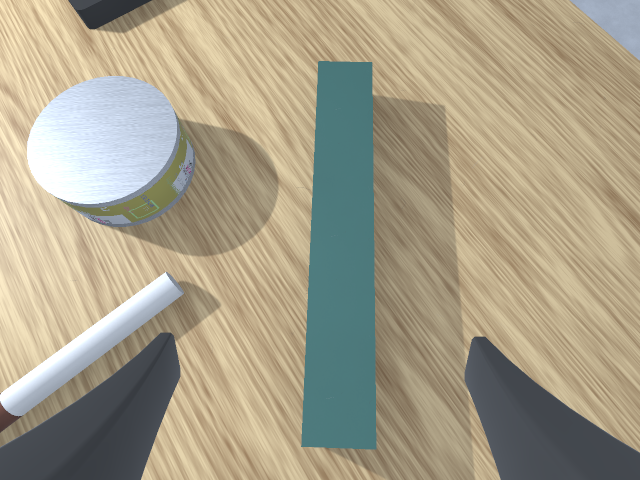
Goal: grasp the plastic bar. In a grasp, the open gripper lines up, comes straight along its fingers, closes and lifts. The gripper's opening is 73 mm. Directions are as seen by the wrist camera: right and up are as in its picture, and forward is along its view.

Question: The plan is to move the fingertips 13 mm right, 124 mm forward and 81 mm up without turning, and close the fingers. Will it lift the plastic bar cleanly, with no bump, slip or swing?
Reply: No.
